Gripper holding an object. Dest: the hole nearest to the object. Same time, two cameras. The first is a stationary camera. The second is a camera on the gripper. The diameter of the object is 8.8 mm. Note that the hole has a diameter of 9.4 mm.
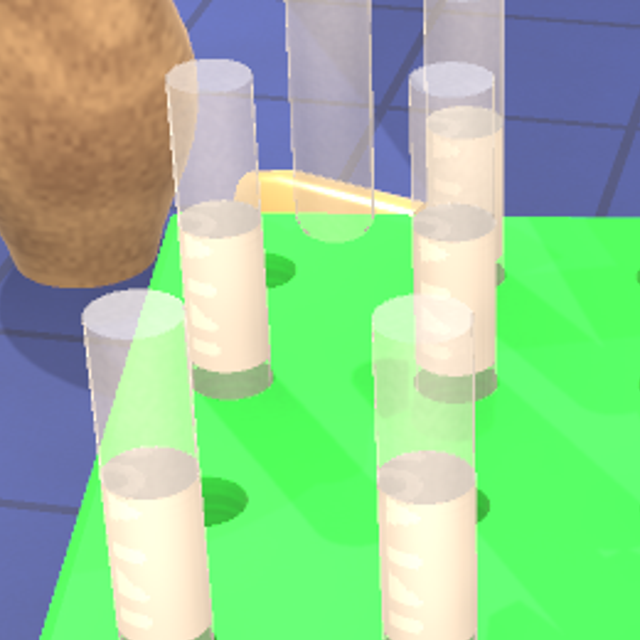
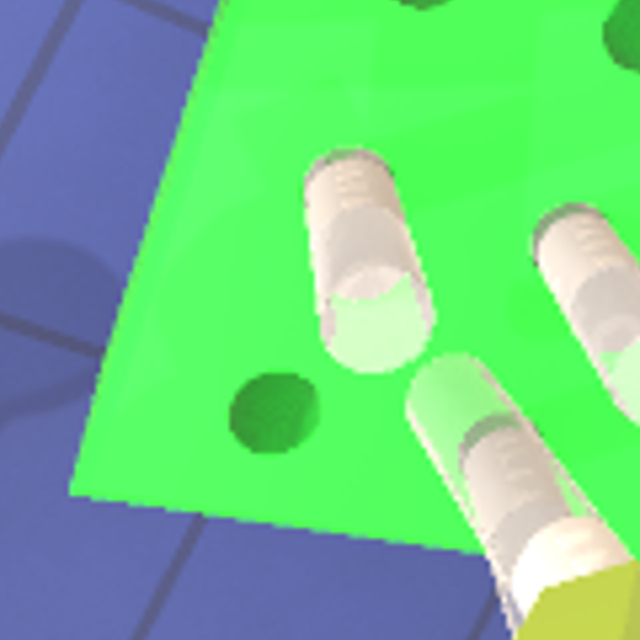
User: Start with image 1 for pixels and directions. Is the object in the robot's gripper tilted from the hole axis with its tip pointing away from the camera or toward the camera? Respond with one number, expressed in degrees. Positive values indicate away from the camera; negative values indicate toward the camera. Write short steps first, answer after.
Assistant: If it were straight, the object would be seen about 63° from end-on
It's seen about 54° from end-on
Its back end leans 63 - 54 = 9° toward the camera, so its tip points away from the camera
Answer: 9

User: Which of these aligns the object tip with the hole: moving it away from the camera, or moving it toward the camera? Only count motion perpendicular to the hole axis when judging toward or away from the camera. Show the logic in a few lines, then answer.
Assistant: Image 1: tip at (335, 221), hole at (257, 271)
Image 2: tip at (447, 393), hole at (275, 413)
Let g be the gap along the axis, d the offset away from image 1's camera, and s the offset to the right in image 1
s ≈ 9.2 mm
In image 1 it looks 5.0 mm out along the axis: 0.88 g + 0.47 d - 0.01 s = 5.0
In image 2 it looks 16.0 mm across the axis (right is positive): -0.98 d + 0.2 s = 16.0
Solving: g = 13.5 mm, d = -14.4 mm
Answer: Away

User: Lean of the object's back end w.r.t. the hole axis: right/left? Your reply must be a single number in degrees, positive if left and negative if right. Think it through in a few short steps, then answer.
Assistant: Tip at (335, 221)
20 mm back along its center line: (329, 65)
If it were straight, that would be at (327, 51)
The difference has a component of 1.0 px right
At about 9.5 px/mm, that's 1.0 / 9.5 = 0.1 mm
Its back end leans asin(0.1 / 20) = 0° that way
Answer: 0
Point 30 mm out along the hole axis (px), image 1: (241, 31)
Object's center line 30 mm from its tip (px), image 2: (556, 554)
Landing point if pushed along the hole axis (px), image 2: (431, 339)
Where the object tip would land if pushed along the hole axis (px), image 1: (340, 327)

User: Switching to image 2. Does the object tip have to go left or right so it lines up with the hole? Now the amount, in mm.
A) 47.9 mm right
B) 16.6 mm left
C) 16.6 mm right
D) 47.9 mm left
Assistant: B

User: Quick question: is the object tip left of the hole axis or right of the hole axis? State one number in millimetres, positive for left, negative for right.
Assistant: -16.6
